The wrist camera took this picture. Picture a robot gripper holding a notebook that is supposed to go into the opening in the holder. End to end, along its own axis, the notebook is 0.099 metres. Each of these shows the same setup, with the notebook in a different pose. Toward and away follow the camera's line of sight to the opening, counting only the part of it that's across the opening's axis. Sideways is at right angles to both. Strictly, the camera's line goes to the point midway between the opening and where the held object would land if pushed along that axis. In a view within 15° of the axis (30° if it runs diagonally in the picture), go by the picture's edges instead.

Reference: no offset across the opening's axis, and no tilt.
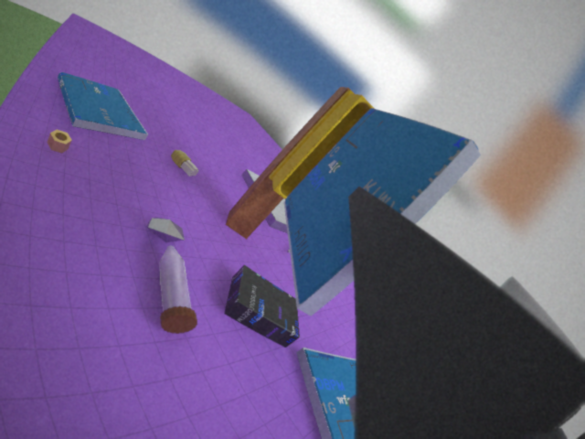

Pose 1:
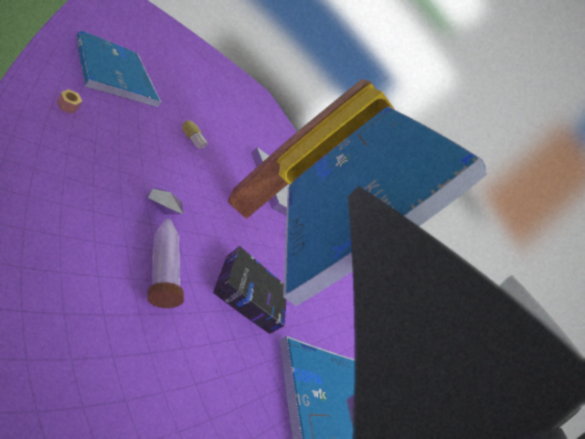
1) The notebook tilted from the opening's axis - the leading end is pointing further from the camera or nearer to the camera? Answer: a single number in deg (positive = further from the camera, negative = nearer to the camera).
0
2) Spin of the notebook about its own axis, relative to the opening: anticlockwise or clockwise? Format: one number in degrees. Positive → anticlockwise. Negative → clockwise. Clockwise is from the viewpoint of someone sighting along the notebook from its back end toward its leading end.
0
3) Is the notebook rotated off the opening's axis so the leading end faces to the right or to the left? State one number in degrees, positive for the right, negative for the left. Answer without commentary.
0
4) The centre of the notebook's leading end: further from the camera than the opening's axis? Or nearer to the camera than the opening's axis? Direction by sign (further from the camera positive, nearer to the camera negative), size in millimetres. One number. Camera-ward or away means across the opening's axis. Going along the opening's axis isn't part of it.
0.6
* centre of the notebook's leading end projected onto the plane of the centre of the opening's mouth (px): (337, 143)
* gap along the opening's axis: 17.6 mm

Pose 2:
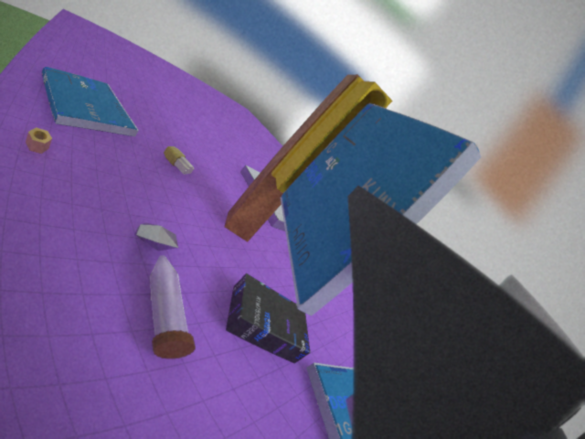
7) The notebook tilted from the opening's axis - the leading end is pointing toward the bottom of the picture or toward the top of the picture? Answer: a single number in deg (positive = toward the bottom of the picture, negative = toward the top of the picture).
-1
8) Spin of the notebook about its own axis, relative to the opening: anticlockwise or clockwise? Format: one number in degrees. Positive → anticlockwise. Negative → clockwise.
-1
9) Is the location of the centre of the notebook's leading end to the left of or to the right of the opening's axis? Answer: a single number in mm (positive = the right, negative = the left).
-4.3
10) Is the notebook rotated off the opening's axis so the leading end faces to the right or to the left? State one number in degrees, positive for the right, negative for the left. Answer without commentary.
-1
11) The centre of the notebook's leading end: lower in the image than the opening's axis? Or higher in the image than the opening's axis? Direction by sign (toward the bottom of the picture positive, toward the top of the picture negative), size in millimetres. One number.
6.6
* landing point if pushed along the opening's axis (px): (328, 153)
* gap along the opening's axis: 0.5 mm

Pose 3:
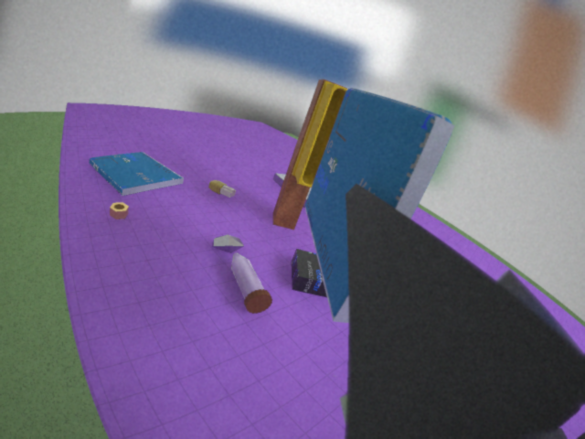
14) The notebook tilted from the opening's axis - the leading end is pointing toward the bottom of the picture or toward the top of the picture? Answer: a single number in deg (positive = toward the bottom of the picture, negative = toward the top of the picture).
-3
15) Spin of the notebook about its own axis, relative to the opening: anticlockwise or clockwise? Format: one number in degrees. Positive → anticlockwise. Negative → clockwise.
1
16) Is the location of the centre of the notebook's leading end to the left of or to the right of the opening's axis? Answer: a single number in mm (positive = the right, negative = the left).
-8.3
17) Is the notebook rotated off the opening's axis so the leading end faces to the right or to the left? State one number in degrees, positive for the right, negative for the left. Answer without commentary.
0
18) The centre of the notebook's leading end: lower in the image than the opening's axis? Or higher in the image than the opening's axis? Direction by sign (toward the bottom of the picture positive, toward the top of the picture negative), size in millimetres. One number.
-3.5
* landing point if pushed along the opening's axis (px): (315, 133)
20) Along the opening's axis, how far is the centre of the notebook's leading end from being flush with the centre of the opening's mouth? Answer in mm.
Hard to tell from this far: roughly 57 to 83 mm. A closer look would help.

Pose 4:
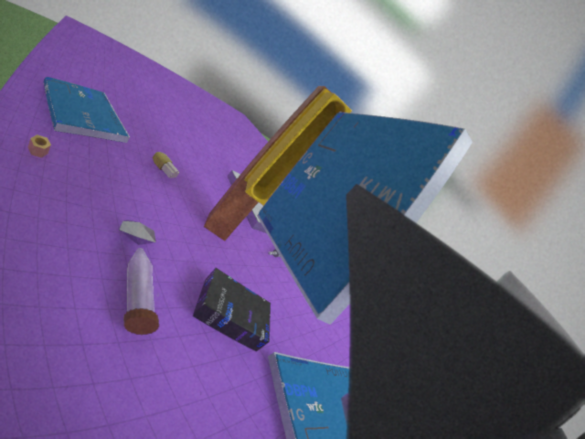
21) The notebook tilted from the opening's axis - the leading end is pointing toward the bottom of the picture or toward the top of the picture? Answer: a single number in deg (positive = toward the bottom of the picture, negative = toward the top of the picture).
4
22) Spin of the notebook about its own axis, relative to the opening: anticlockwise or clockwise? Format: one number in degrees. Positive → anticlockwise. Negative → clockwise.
0
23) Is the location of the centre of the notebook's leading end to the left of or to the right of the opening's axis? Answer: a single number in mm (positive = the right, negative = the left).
1.6
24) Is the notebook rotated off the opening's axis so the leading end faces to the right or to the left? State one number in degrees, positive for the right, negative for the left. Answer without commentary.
-14
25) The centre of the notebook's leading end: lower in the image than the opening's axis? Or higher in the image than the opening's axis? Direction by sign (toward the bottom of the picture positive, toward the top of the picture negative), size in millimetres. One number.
4.2
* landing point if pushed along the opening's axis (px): (299, 157)
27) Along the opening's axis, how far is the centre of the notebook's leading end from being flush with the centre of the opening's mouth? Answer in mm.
Hard to tell when looking along the axis: roughly 13 to 34 mm. A side view would settle it.

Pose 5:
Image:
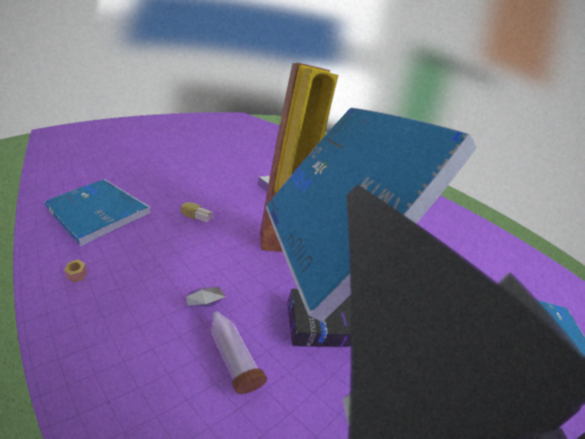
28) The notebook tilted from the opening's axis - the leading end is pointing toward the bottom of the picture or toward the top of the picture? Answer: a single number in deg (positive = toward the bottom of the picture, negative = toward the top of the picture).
4
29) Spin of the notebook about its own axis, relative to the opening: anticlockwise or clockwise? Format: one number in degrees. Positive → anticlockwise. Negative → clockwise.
-30
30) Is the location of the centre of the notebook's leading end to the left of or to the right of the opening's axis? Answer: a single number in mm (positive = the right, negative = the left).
1.6
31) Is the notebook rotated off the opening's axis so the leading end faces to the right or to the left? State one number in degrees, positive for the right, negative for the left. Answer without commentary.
-5
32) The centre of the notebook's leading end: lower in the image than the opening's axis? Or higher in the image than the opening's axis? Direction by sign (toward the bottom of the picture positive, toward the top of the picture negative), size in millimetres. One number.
9.2
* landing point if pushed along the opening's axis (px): (311, 156)
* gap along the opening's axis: 5.3 mm
